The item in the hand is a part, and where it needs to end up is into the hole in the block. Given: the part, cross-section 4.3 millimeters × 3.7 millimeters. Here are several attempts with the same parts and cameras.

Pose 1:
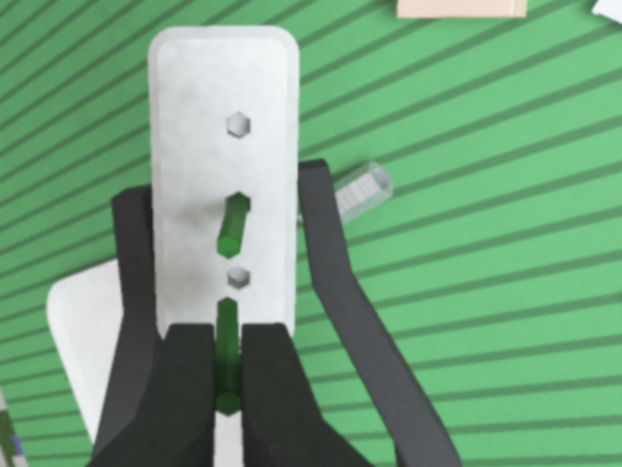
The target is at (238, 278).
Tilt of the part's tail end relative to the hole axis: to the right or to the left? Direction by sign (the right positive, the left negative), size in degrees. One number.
4
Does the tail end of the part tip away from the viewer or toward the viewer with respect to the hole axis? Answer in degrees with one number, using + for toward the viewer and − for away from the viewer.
1
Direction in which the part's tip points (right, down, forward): [0.00, -0.23, 0.97]

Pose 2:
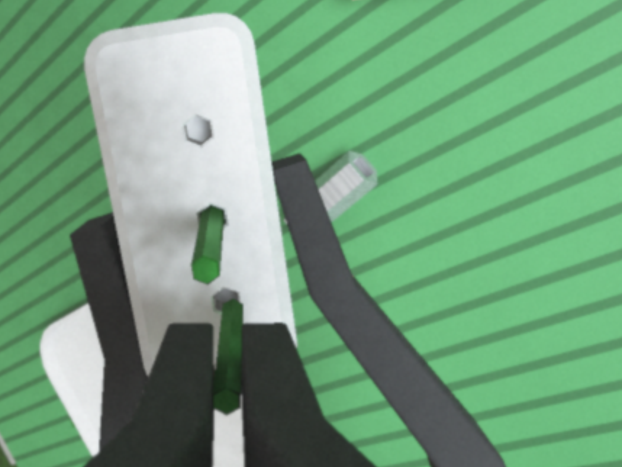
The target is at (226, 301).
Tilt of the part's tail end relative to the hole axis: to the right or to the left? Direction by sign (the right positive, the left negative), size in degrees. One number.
-1
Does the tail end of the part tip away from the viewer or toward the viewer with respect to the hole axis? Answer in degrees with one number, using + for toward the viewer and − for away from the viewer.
1
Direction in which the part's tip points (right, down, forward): [0.04, -0.21, 0.98]

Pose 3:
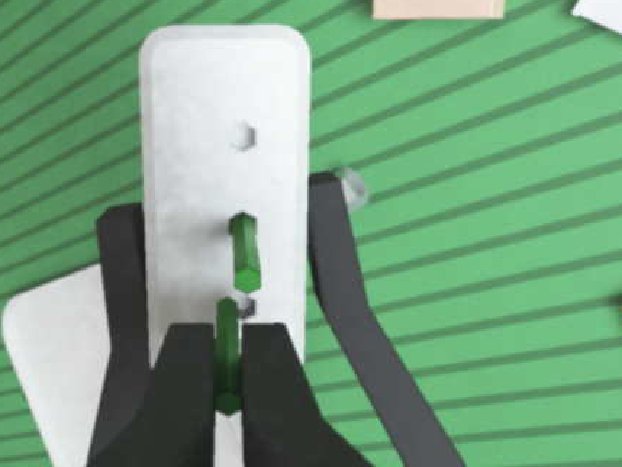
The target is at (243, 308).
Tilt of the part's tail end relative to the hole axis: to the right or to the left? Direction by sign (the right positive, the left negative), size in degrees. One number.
0
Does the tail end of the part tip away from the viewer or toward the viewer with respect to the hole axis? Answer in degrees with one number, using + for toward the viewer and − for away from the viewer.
0
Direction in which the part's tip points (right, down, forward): [0.00, -0.23, 0.97]

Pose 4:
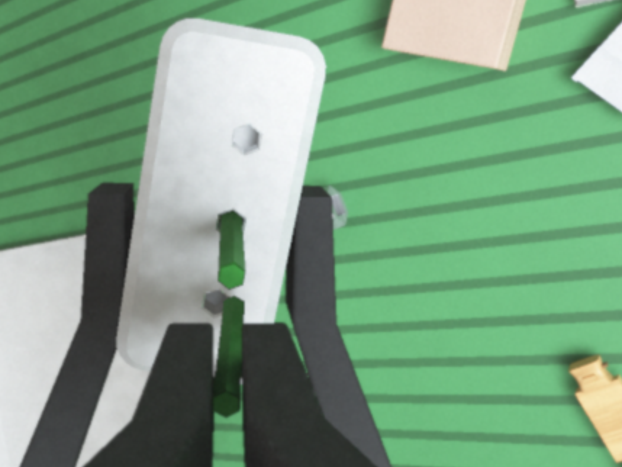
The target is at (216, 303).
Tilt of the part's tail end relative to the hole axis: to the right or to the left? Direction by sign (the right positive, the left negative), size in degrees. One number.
-2
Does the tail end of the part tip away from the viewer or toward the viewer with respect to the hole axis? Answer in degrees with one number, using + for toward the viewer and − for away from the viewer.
-1
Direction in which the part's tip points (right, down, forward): [0.05, -0.24, 0.97]

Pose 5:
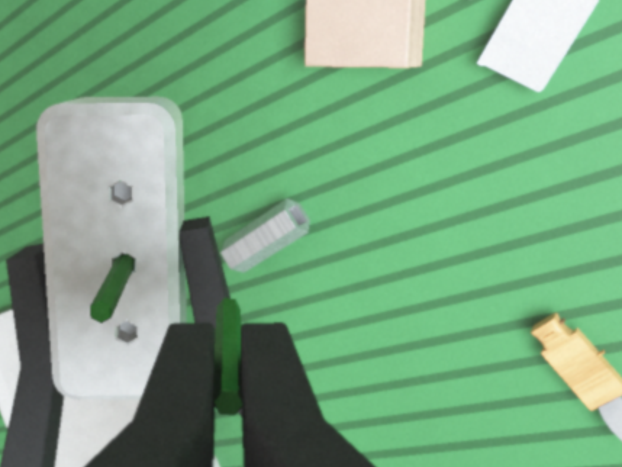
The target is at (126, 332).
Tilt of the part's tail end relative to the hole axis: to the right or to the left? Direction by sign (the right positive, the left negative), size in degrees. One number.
0
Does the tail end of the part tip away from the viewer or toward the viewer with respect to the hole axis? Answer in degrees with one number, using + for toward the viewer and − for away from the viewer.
-1
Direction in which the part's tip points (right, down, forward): [0.01, -0.23, 0.97]
